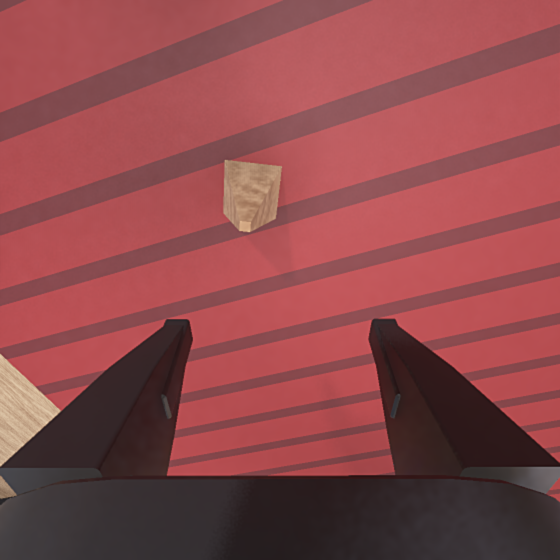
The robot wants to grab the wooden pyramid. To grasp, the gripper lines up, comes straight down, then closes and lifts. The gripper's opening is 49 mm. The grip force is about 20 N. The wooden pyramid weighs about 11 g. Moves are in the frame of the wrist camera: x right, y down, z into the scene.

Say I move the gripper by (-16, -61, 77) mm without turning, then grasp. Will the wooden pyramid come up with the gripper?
No
